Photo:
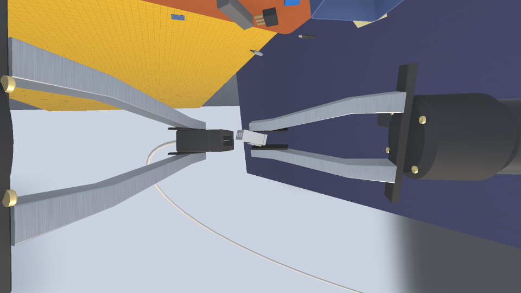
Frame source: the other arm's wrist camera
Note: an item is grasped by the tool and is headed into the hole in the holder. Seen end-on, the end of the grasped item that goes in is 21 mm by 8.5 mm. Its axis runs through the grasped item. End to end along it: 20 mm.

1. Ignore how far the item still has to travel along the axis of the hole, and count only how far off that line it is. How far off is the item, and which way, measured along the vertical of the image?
4.6 mm toward the top

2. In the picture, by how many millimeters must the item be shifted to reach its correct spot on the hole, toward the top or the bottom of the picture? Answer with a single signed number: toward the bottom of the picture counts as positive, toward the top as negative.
+4.6 mm

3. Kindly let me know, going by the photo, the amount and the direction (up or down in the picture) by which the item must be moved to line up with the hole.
Down, 4.6 mm

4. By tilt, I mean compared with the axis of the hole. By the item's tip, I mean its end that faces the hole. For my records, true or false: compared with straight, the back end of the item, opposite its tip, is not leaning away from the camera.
False

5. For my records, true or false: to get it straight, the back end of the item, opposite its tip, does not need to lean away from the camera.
True

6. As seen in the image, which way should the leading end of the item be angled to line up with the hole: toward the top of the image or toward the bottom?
bottom

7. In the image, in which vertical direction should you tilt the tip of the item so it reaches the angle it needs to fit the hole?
Down
